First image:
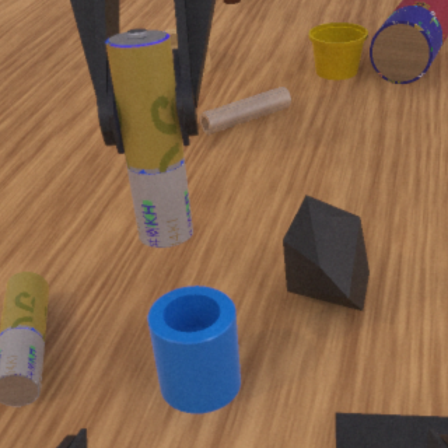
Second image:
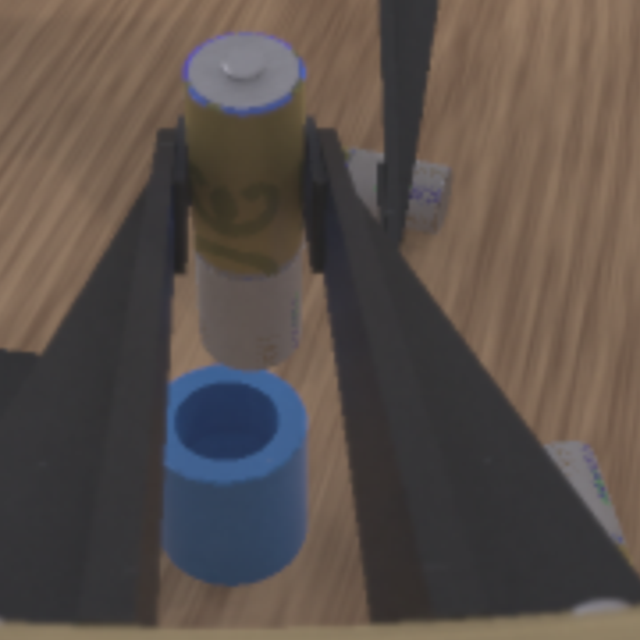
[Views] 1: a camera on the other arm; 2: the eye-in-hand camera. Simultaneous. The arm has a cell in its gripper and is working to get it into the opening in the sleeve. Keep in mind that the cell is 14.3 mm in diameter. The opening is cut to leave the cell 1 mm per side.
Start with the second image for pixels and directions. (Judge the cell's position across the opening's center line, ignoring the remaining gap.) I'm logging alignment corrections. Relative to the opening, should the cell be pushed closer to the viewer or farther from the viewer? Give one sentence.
It should be pushed farther from the viewer.

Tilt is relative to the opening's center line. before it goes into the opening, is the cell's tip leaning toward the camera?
no

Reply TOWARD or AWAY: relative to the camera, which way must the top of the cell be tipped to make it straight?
AWAY

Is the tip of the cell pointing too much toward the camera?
No

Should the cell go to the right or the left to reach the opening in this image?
The left

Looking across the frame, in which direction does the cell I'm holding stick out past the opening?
To the right.

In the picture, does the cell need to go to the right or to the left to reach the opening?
It needs to go to the left.
